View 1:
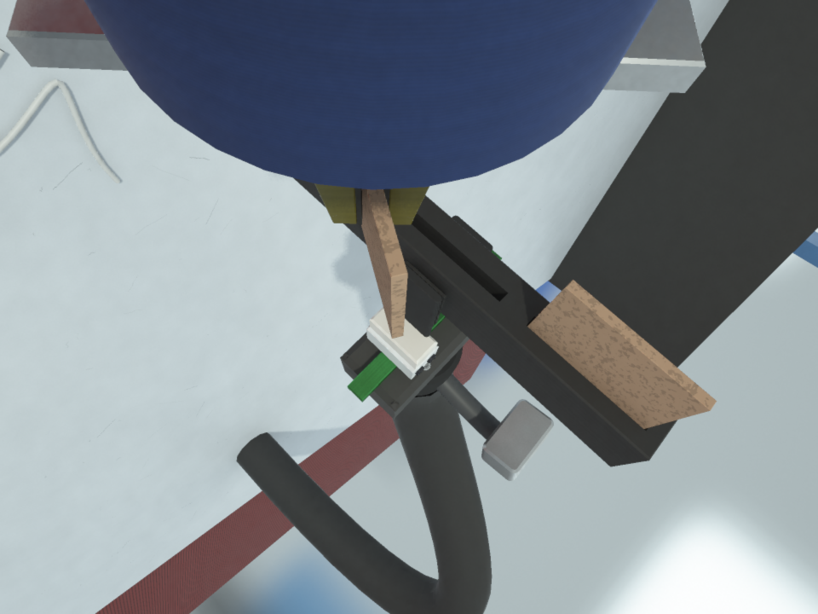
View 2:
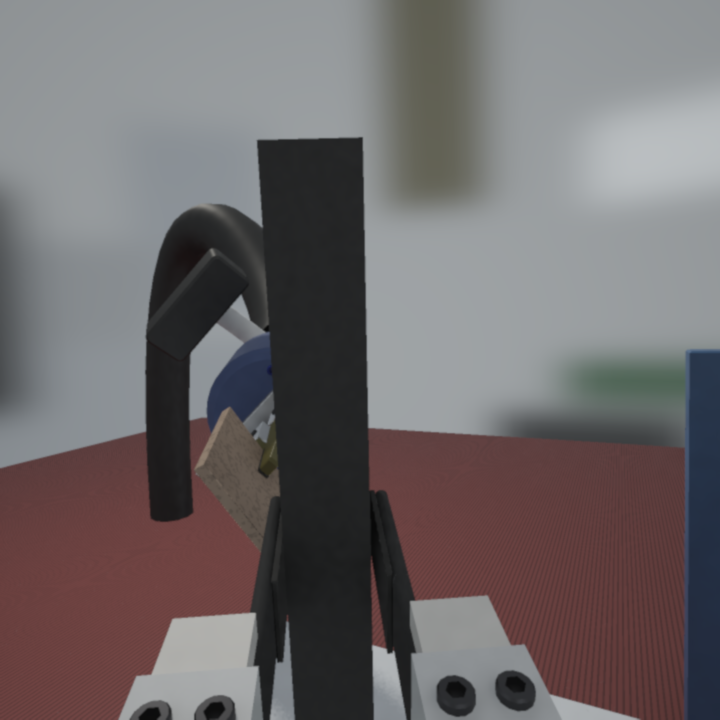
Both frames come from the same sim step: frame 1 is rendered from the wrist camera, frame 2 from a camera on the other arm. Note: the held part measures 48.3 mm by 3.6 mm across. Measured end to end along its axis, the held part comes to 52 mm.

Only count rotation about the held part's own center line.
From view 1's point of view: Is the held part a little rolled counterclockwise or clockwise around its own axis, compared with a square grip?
counterclockwise
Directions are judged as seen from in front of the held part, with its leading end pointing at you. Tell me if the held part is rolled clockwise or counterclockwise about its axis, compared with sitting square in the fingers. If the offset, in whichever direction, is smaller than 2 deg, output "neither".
clockwise
